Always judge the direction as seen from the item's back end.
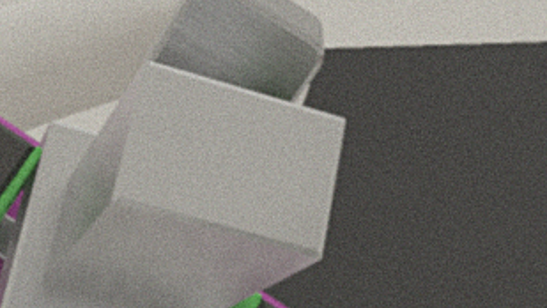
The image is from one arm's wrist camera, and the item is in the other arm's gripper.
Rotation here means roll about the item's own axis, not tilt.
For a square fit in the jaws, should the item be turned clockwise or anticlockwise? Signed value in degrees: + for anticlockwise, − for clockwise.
19
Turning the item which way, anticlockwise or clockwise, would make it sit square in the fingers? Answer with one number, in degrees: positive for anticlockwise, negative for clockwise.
19
